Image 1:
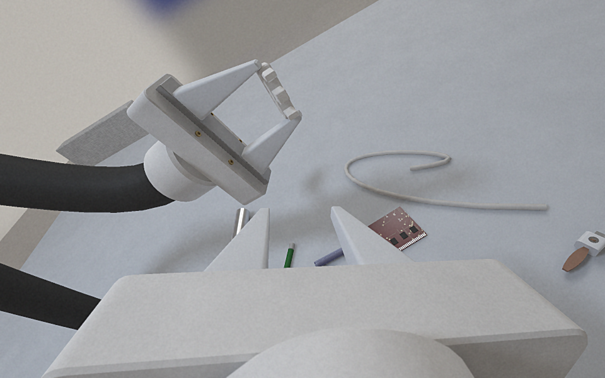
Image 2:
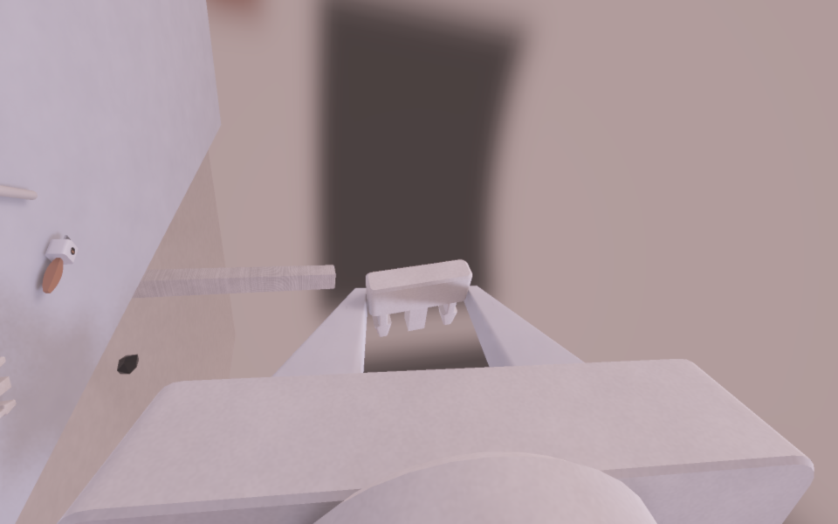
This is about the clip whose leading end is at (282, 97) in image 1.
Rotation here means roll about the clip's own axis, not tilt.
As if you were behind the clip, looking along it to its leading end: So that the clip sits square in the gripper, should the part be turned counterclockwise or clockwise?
clockwise
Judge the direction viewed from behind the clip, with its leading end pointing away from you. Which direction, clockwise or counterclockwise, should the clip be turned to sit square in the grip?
clockwise
